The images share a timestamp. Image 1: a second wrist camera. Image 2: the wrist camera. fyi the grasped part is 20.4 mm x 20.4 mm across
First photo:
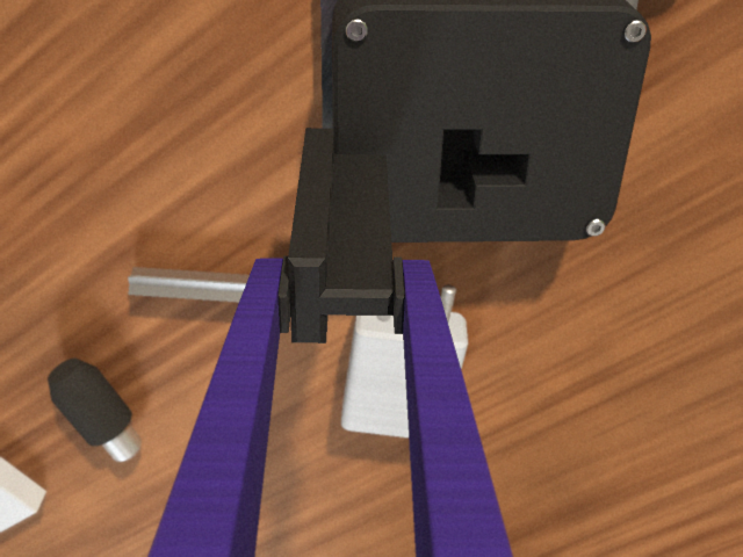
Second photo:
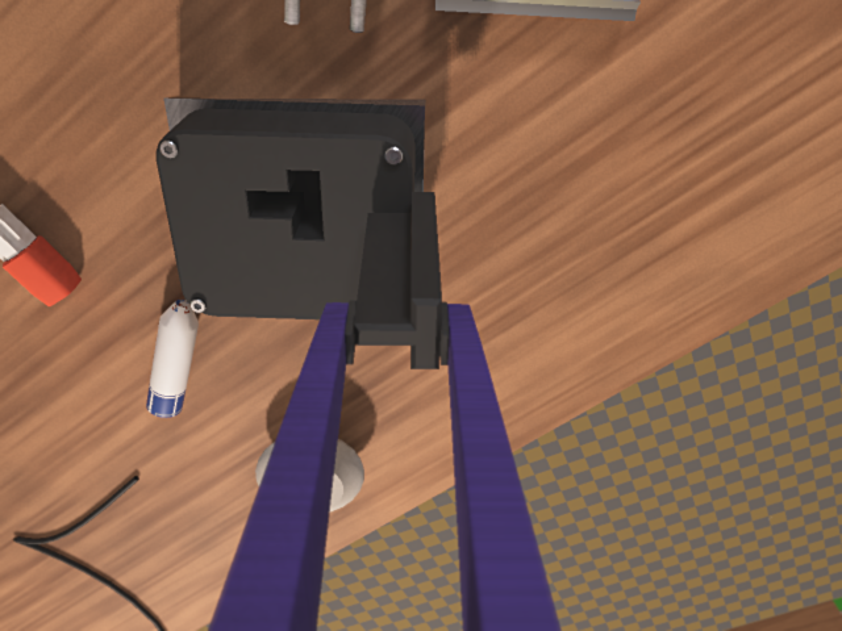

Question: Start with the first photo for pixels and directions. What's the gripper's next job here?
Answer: Swing the grasped part's tail end 2° right, pivoting on its leading end. Shift the grasped part 34.8 mm right and 11.8 mm away from the camera. Then slide it straight in.
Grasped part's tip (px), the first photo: (346, 163)
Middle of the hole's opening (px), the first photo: (484, 170)
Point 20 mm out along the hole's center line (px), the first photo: (497, 207)
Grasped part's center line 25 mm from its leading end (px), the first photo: (344, 210)
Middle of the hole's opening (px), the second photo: (284, 205)
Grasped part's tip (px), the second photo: (401, 220)
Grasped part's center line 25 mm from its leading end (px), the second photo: (399, 259)
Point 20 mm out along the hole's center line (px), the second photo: (270, 233)
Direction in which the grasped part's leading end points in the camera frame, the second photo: [-0.01, -0.55, 0.83]
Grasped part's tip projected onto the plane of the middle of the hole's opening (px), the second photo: (401, 218)
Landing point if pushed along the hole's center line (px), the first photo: (346, 160)
